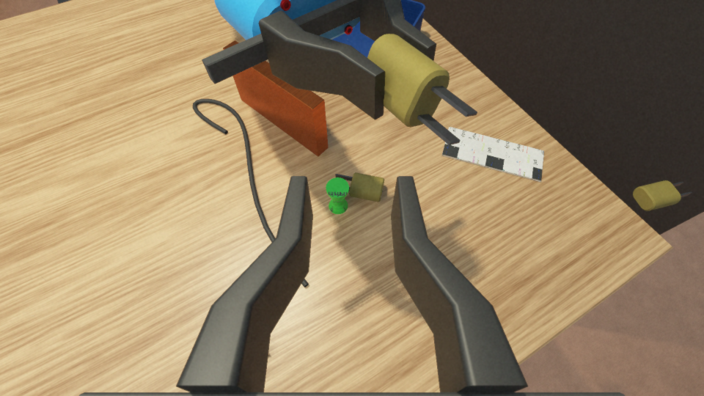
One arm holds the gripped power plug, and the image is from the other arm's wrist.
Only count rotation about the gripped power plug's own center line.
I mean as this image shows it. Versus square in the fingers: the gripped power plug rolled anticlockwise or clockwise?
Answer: clockwise
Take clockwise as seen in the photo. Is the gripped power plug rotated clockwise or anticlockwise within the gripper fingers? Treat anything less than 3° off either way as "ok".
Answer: clockwise
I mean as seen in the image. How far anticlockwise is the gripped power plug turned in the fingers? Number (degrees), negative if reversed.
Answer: -25
